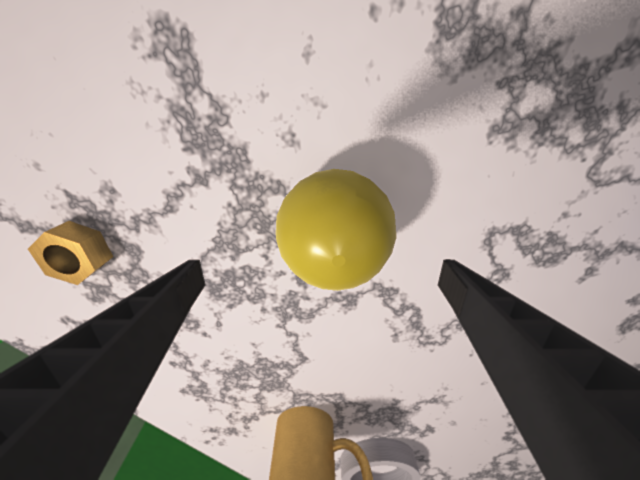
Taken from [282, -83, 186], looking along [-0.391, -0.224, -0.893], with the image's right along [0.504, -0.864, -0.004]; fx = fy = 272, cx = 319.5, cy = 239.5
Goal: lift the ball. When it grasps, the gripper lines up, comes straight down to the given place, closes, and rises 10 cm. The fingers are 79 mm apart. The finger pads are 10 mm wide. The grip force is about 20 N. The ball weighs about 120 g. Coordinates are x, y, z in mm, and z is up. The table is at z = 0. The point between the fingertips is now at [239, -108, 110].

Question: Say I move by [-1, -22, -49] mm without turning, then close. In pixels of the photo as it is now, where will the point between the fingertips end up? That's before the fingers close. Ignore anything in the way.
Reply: [356, 238]

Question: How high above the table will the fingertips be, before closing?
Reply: 61 mm

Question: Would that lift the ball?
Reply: No.
